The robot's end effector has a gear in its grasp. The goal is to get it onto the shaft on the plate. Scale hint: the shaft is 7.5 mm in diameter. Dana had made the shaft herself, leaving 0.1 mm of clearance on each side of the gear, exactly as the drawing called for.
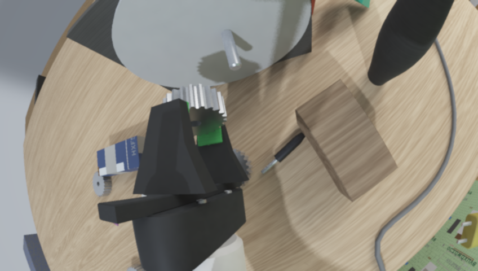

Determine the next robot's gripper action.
Swing the gear's back end 2° right and 9° farther from the camera, pivoting on its leading end. Shift the gear 30.5 mm right and 8.6 mm closer to the camera. Then push it straight on.

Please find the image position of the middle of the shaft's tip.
(236, 67)

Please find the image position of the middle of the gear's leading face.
(192, 103)

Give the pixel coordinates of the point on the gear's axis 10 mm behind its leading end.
(193, 117)

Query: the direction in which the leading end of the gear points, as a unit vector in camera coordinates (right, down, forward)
[-0.20, -0.91, 0.36]

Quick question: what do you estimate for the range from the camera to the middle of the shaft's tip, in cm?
12.1 cm

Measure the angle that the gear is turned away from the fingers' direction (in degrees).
13°

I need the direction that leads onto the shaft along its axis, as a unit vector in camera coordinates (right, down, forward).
[-0.23, -0.95, 0.21]

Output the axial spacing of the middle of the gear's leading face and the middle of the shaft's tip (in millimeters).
13.0 mm

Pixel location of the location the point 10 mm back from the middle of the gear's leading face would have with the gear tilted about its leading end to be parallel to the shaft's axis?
(195, 118)

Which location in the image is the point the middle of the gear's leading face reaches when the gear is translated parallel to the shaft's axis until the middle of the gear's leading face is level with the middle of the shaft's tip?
(189, 85)
